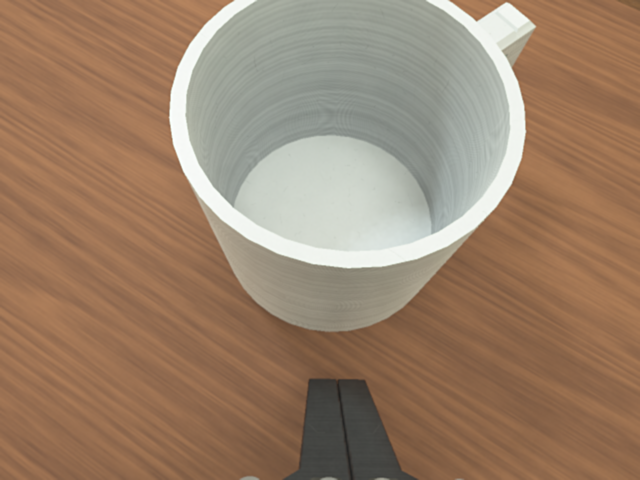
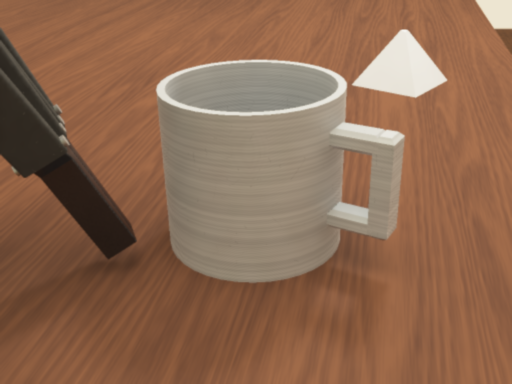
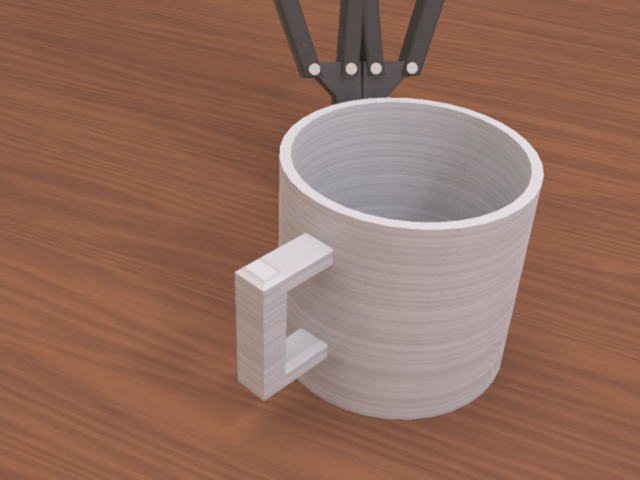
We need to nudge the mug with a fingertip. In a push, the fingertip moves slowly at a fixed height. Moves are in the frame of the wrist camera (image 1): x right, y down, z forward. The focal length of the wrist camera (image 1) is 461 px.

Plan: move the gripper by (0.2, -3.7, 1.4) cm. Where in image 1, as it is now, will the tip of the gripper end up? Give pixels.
(339, 283)

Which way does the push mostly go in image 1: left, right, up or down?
up

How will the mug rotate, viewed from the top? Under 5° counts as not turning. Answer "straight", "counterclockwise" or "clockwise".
straight
